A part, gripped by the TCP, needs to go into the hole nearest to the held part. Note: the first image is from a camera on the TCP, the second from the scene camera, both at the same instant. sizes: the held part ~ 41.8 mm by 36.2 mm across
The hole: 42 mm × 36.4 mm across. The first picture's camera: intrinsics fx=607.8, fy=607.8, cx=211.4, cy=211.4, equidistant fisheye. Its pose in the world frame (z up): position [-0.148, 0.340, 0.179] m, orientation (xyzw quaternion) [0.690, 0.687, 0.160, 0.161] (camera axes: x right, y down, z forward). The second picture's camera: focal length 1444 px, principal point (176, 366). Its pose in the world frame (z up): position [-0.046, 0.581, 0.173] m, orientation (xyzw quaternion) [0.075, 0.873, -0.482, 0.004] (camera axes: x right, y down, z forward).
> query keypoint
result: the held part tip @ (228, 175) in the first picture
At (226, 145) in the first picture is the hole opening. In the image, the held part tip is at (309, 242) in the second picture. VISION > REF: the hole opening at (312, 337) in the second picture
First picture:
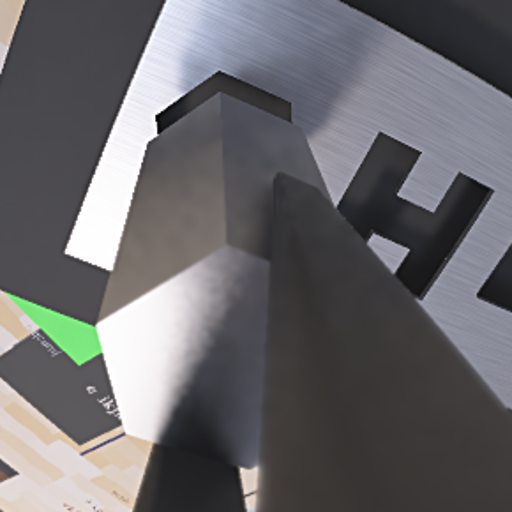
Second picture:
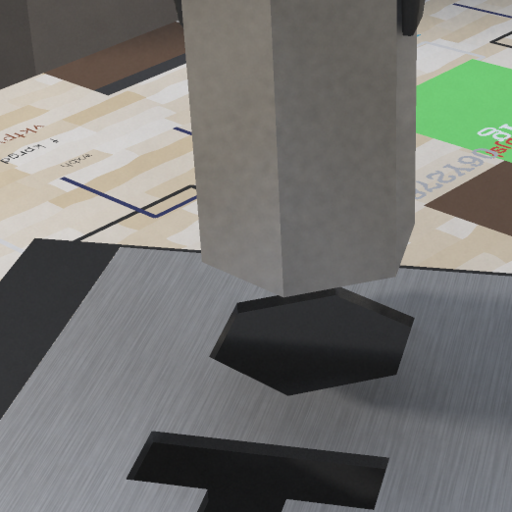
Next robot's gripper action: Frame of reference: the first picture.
It's lined up and straight, so push it straight in.
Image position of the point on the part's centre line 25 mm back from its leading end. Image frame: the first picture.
(231, 223)
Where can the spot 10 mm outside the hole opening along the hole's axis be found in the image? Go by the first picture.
(227, 159)
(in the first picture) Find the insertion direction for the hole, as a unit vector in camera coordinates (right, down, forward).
[0.00, -0.44, 0.90]
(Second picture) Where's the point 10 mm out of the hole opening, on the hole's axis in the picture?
(311, 292)
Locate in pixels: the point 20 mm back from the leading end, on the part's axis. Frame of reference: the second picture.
(306, 144)
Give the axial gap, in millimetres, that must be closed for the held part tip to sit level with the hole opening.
20.8 mm
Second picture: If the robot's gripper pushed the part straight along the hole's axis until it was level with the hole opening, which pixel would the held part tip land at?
(312, 336)
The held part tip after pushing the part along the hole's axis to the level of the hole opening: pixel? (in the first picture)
(226, 145)
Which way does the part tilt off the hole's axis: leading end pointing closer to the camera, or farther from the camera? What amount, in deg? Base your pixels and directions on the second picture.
0°
